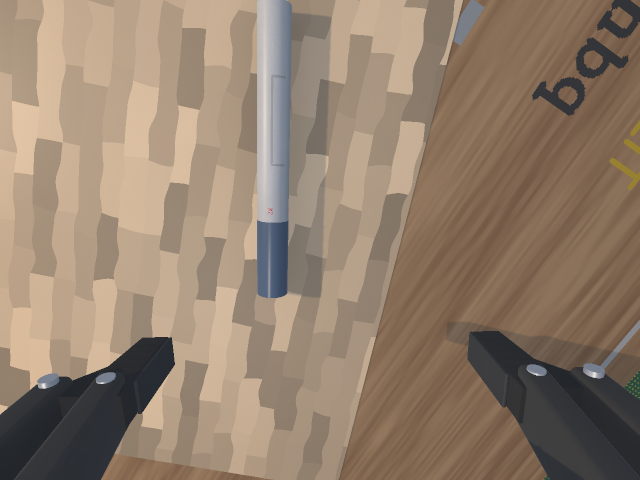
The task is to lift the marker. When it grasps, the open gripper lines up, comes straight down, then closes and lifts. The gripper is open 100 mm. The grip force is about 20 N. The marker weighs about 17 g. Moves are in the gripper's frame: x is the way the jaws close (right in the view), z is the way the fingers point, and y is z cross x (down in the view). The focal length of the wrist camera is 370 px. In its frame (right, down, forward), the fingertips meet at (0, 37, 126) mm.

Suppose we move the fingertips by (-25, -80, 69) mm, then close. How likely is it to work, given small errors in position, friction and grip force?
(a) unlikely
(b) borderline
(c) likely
a

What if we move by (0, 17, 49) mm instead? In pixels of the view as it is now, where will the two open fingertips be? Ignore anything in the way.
(216, 330) and (425, 326)

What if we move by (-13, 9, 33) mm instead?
(174, 329) and (405, 325)
